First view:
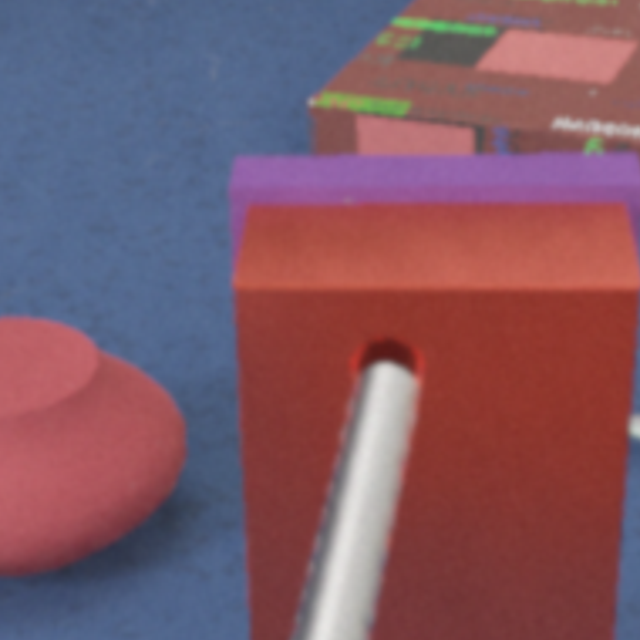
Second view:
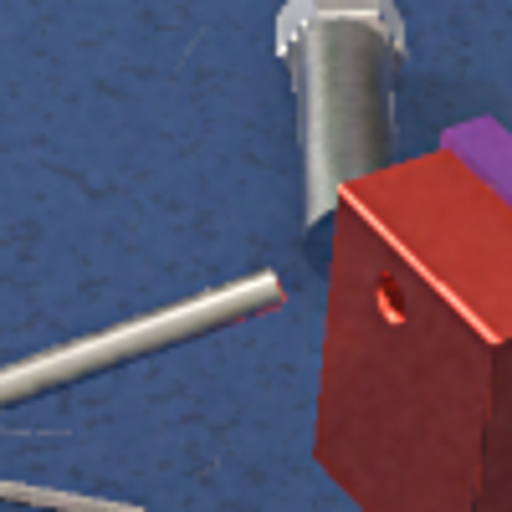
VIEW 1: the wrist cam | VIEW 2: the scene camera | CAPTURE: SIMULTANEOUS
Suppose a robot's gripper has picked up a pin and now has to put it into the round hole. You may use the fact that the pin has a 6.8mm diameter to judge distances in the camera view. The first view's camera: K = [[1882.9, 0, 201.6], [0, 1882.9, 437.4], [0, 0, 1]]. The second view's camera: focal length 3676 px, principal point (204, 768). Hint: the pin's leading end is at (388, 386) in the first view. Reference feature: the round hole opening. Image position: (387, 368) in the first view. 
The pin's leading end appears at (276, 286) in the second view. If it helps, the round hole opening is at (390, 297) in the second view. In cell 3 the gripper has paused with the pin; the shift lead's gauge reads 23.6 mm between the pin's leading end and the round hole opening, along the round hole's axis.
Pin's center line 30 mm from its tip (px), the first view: (341, 590)
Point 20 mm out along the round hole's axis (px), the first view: (384, 459)
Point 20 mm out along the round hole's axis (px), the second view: (289, 333)
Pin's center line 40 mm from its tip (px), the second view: (49, 371)
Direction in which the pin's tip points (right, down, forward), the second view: [0.91, -0.37, 0.21]
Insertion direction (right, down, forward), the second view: [0.85, -0.34, 0.40]
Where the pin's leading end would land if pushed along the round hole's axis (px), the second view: (398, 244)
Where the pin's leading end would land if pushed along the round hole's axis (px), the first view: (391, 283)
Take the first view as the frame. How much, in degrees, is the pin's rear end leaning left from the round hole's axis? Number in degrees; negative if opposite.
7
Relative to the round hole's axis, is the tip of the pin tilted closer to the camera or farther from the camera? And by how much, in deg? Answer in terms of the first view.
Closer, 9 degrees
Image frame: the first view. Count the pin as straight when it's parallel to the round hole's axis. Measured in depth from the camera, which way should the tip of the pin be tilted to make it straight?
Away from the camera
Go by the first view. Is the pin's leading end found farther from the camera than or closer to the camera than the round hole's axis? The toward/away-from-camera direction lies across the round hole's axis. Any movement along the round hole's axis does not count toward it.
Closer
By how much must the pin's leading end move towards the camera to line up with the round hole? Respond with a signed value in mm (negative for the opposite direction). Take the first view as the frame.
-11.3
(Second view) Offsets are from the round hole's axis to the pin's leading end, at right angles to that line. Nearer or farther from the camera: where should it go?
farther
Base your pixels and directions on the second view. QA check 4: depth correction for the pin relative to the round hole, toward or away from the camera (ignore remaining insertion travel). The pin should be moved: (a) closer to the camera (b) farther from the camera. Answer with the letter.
b
